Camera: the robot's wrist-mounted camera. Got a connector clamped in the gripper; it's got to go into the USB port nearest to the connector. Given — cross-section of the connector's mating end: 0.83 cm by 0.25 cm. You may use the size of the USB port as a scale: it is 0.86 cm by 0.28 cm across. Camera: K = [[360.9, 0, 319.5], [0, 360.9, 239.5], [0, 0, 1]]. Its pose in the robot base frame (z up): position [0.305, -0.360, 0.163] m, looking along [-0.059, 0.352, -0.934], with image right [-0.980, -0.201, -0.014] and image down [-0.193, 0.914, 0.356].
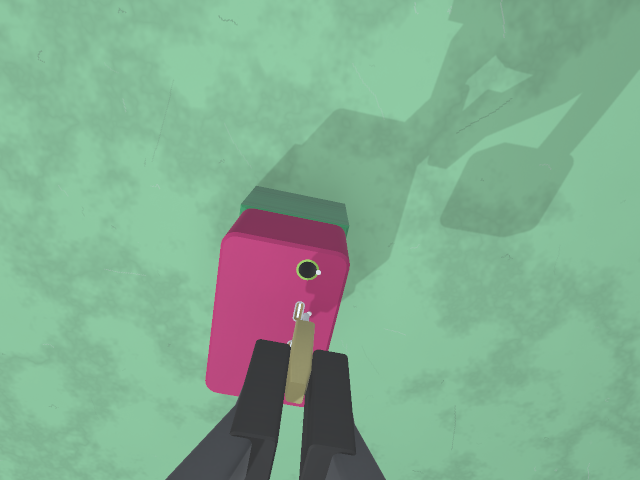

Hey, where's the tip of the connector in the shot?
[304, 321]

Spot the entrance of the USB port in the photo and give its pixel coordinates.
[298, 311]

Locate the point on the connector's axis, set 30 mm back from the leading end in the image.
[297, 375]

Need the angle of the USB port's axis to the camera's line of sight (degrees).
32 degrees

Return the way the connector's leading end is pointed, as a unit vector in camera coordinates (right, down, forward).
[0.03, -0.34, 0.94]

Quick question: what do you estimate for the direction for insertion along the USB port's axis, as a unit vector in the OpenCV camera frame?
[0.01, -0.36, 0.93]

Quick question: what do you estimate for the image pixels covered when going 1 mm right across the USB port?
2.5

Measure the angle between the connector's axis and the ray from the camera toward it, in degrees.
33 degrees

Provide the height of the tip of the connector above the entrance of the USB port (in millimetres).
5 mm

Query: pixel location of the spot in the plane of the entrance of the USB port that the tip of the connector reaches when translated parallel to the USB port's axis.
[305, 315]

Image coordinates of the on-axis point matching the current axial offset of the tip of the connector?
[297, 318]

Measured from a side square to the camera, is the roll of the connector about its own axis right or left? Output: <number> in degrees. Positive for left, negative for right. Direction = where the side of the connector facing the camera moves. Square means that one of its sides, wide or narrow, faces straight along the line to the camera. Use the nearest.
-4

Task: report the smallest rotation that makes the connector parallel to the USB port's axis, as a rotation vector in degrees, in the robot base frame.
[-1, -1, 0]

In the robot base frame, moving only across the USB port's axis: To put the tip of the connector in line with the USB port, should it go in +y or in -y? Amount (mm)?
-y, 1 mm

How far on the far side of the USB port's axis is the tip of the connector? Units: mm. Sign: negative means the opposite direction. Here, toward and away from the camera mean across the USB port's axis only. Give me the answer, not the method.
1

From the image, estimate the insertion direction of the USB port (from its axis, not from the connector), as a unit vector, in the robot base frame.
[0.00, 0.00, -1.00]

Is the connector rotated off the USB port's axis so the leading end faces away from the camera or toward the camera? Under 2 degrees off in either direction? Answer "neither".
neither

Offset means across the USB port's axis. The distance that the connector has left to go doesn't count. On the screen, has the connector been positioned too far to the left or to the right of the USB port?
It has been positioned too far to the right.

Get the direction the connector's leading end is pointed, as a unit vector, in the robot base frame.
[-0.02, 0.01, -1.00]
